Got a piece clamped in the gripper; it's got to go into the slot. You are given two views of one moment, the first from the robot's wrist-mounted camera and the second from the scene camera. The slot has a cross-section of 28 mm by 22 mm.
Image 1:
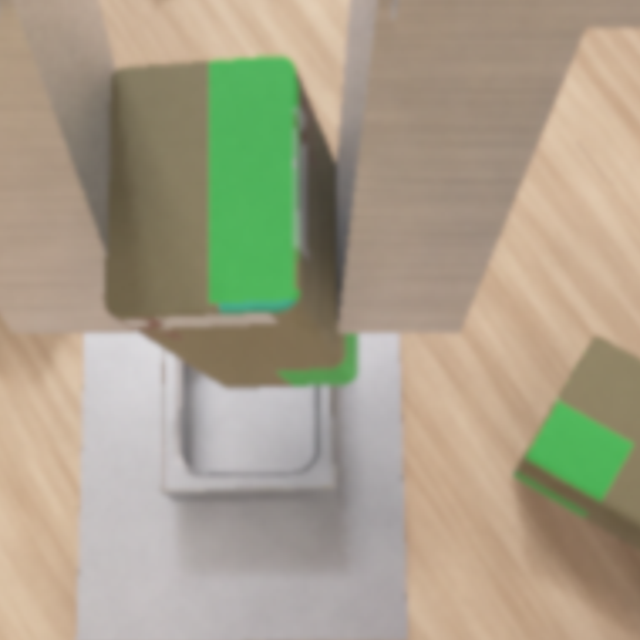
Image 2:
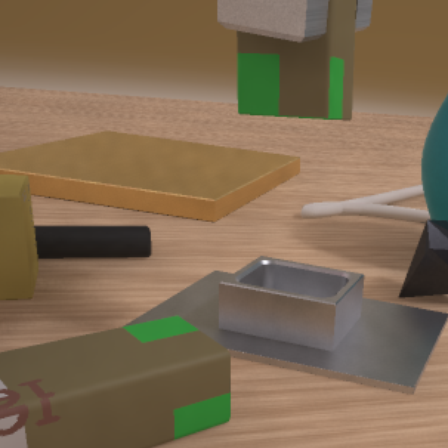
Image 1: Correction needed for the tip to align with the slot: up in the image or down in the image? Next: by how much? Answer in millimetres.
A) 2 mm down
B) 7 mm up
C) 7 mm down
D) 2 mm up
A
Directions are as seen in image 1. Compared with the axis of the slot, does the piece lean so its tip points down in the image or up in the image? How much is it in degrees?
4 degrees up
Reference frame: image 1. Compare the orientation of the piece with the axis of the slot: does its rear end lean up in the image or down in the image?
Down
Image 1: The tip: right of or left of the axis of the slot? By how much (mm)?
10 mm right
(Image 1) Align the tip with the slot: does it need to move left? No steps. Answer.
Yes
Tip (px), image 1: [286, 293]
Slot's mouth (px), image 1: [246, 385]
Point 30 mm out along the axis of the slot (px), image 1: [223, 340]
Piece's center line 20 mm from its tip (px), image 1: [256, 256]
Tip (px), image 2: [296, 117]
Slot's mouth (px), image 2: [295, 277]
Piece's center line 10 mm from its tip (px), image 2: [296, 74]
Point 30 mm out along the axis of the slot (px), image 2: [300, 174]
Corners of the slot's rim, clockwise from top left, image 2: [234, 280], [265, 259], [352, 275], [328, 298]
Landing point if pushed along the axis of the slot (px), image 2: [288, 289]
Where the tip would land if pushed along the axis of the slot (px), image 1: [308, 373]
